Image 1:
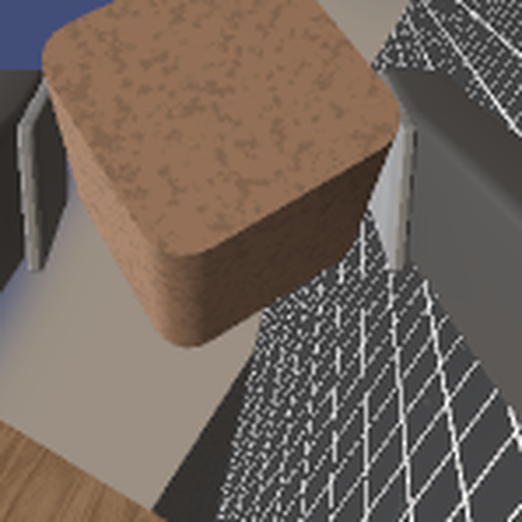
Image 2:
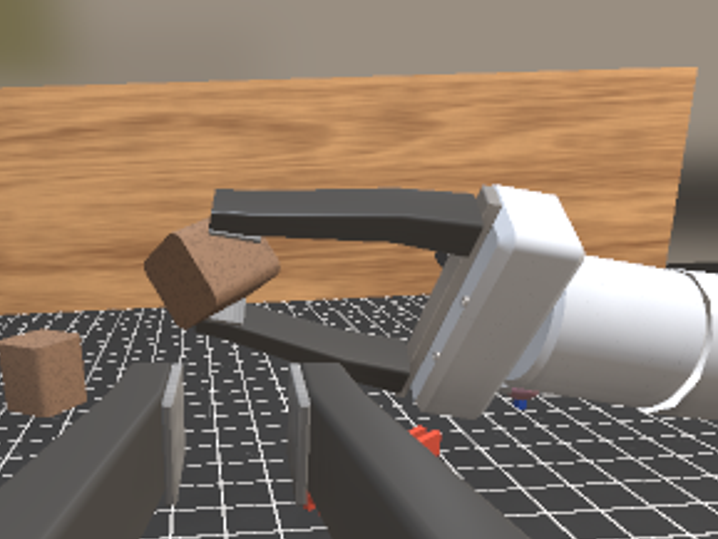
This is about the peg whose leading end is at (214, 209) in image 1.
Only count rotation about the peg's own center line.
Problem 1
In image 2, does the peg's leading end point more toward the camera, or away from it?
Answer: toward
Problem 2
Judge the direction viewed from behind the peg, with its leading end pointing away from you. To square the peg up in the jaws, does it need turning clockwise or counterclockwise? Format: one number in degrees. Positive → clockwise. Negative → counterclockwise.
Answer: 32
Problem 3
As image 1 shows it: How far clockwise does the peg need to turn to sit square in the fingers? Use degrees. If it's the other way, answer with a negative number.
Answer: 32
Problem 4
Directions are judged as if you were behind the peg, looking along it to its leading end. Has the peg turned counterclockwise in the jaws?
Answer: yes
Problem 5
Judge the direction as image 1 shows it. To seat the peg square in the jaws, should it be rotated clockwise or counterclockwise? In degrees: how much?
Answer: 32° clockwise
